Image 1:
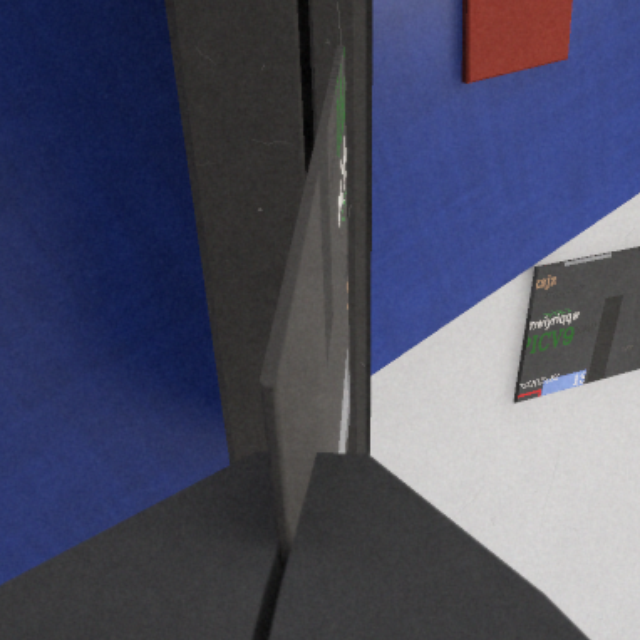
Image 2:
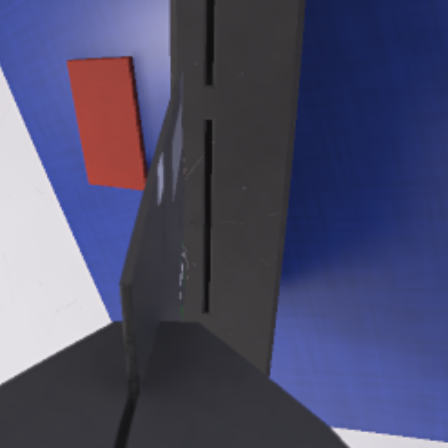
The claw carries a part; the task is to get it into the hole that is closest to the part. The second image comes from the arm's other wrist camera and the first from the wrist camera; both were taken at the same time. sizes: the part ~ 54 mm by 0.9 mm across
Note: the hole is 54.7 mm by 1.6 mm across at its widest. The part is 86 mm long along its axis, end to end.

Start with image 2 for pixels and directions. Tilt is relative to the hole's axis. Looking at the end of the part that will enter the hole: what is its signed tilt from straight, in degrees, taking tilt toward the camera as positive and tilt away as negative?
-3°
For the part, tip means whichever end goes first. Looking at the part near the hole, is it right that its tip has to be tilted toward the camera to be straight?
Yes
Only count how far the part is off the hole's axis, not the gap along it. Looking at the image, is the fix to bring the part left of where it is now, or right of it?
The fix is to bring it right.
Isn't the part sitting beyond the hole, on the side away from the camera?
No
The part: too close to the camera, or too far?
Too close
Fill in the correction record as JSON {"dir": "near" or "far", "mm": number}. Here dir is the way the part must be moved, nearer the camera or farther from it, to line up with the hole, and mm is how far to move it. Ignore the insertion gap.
{"dir": "far", "mm": 13.5}
